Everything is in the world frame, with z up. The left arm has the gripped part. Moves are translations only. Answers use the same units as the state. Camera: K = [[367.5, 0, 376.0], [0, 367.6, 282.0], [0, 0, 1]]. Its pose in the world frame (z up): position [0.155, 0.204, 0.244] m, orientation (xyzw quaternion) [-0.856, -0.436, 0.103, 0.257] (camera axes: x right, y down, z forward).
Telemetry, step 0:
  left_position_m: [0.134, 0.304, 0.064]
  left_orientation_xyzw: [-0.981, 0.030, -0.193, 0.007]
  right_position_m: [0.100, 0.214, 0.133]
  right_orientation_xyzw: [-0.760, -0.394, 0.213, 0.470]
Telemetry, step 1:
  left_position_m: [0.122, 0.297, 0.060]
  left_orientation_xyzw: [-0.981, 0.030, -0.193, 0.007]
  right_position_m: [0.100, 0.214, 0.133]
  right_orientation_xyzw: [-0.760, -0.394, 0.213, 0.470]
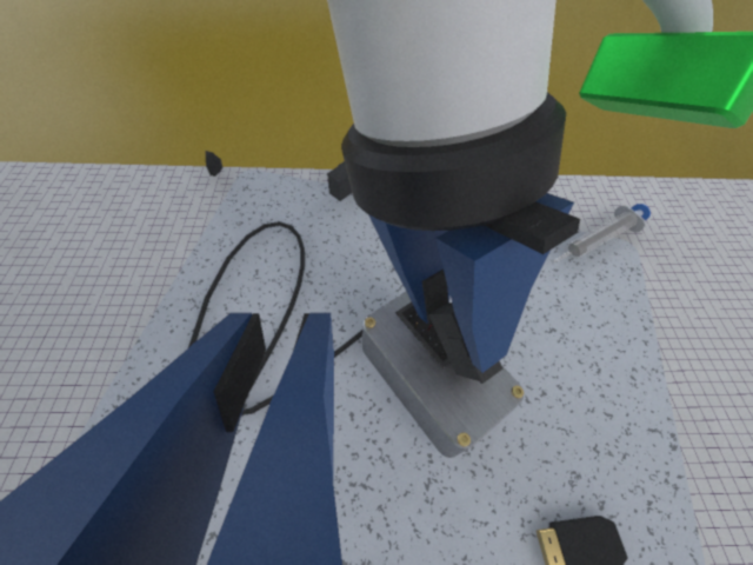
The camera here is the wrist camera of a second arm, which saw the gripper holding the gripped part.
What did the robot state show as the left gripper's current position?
[0.122, 0.297, 0.060]

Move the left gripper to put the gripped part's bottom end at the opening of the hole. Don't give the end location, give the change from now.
[-0.014, -0.001, -0.012]

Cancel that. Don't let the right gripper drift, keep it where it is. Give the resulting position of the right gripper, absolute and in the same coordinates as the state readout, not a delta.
[0.100, 0.214, 0.133]

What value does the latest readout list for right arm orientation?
[-0.760, -0.394, 0.213, 0.470]
